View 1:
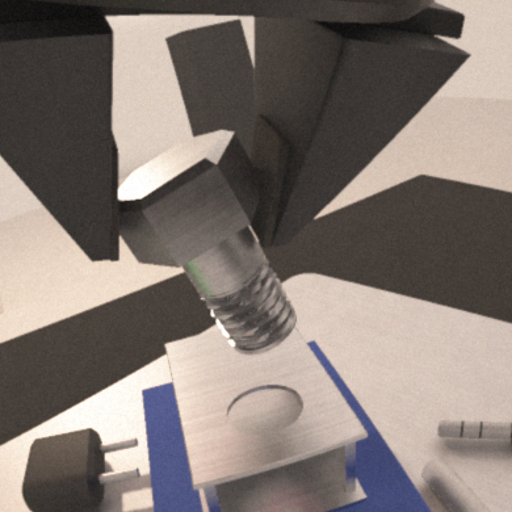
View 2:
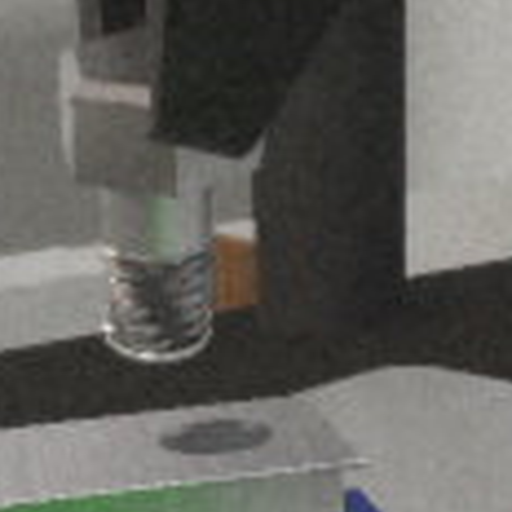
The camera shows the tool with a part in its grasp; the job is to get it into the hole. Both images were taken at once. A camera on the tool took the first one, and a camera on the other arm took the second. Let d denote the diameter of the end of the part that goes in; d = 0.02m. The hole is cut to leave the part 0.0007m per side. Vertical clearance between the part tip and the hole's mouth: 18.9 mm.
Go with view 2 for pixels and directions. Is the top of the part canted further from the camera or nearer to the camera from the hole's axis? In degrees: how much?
nearer, 16 degrees
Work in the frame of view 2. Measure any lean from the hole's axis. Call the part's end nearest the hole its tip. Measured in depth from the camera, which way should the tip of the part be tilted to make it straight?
Toward the camera
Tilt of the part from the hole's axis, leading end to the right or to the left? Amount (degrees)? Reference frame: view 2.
left, 4 degrees
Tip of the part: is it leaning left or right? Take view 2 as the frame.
Left.
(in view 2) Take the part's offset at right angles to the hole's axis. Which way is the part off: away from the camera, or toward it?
away
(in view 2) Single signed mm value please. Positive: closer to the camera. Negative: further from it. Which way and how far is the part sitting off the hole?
-3.8
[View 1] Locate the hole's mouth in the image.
(264, 408)
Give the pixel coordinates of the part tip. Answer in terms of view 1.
(264, 330)
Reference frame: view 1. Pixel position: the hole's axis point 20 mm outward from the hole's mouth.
(254, 348)
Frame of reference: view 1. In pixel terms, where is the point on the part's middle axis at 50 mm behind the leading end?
(170, 174)
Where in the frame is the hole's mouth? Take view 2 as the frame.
(214, 436)
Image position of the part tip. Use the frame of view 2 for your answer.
(157, 336)
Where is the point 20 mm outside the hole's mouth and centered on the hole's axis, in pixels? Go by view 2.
(208, 331)
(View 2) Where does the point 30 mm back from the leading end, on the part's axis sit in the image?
(158, 184)
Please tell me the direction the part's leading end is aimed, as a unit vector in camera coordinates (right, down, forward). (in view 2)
[0.07, 0.80, 0.59]
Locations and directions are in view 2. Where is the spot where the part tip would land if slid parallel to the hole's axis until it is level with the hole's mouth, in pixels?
(164, 434)
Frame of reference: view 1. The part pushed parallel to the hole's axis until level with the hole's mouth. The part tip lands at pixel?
(274, 386)
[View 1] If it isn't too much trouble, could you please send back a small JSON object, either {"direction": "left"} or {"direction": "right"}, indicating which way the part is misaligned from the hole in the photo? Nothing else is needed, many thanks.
{"direction": "right"}
